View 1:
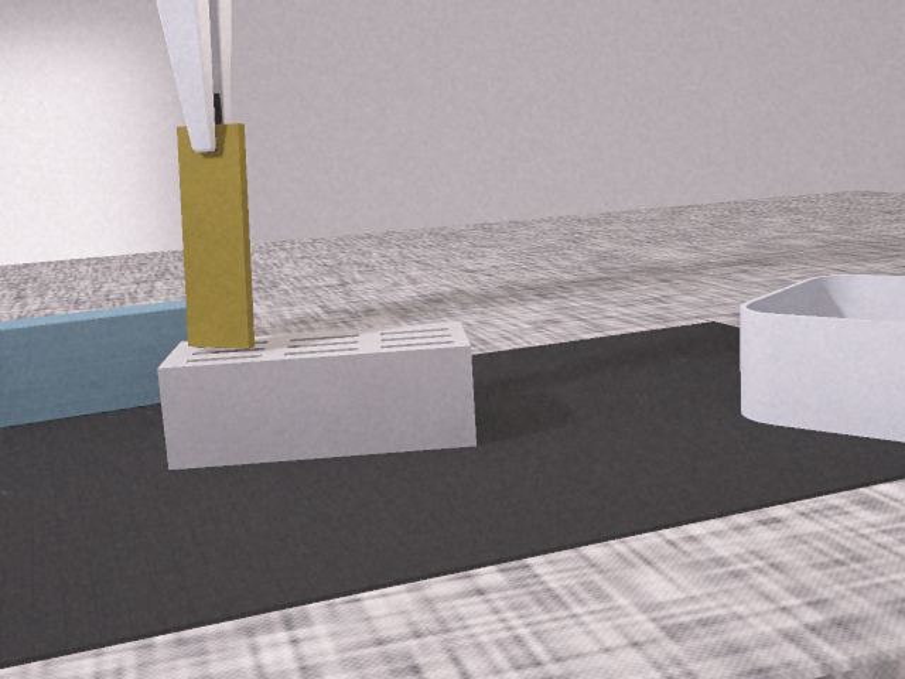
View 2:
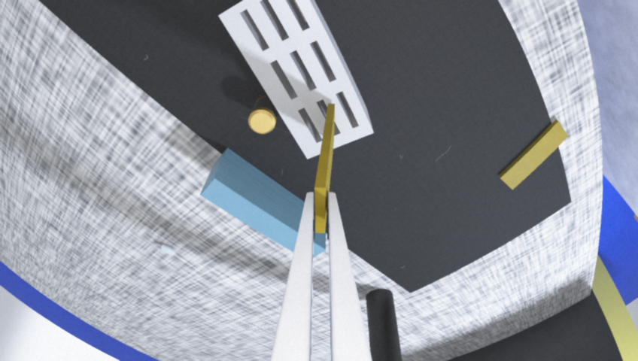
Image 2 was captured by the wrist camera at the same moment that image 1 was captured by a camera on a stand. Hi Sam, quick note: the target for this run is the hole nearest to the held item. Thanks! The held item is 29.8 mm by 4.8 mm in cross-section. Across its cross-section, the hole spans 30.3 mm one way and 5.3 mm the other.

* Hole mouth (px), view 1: [228, 351]
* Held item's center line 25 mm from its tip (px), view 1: [218, 287]
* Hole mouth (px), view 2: [328, 118]
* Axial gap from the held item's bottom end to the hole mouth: 2.2 mm

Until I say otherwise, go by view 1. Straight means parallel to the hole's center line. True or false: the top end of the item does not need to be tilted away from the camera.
True
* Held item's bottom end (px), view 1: [221, 347]

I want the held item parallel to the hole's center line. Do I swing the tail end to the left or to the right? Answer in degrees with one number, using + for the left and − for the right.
3

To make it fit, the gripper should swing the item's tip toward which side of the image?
Right
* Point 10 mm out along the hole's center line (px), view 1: [226, 328]

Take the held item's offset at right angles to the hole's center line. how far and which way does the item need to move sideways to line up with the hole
2.8 mm right

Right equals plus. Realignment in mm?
2.8 mm
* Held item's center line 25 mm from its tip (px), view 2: [329, 139]
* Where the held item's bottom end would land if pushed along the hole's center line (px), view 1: [221, 352]

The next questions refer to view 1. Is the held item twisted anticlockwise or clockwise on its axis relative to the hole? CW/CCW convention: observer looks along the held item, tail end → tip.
Clockwise

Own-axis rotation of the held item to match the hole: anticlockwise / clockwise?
Anticlockwise
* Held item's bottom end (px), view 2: [331, 122]
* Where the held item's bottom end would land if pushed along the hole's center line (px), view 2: [331, 121]
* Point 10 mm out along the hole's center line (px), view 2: [329, 124]
